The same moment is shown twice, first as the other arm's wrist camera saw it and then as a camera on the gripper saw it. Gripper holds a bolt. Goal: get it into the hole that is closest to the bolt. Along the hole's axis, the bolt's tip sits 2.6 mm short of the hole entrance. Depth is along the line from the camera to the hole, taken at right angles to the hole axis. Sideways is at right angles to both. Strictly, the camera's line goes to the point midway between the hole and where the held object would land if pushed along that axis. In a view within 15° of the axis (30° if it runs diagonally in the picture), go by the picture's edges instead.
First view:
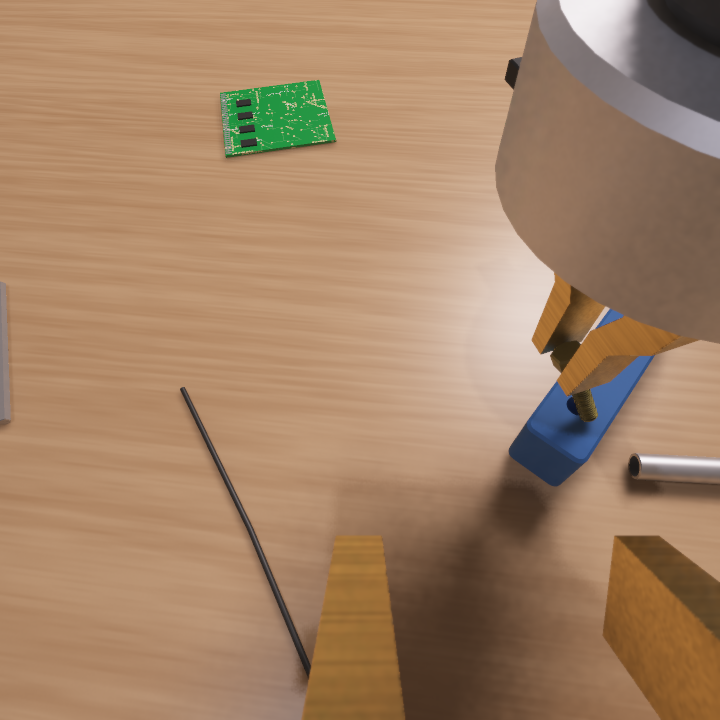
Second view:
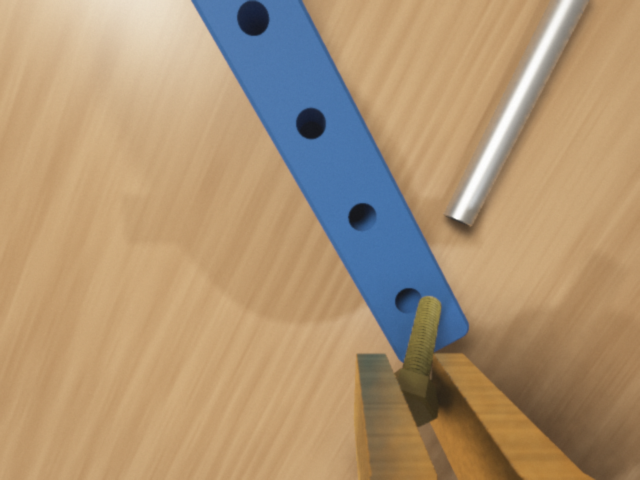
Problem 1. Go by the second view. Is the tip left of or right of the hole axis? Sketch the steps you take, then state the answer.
Tip at (430, 304), hole at (408, 300)
Gap along the axis ≈ 2.6 mm
Pushed straight in, it lands at (426, 300)
Its miss has a component of 18.5 px right
Scale that way ≈ 3.55 px/mm
Offset = 18.5 / 3.55 = 5.2 mm
Answer: right

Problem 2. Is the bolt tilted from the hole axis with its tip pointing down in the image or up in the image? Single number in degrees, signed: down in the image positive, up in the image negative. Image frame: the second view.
-19
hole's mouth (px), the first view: (577, 406)
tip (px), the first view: (588, 415)
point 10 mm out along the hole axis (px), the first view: (588, 393)
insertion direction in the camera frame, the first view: [0.02, 0.51, 0.86]
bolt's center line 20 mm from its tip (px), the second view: (418, 361)
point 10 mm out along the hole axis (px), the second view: (420, 315)
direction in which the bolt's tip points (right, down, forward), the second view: [0.41, -0.48, 0.78]
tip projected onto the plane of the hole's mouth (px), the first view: (585, 418)
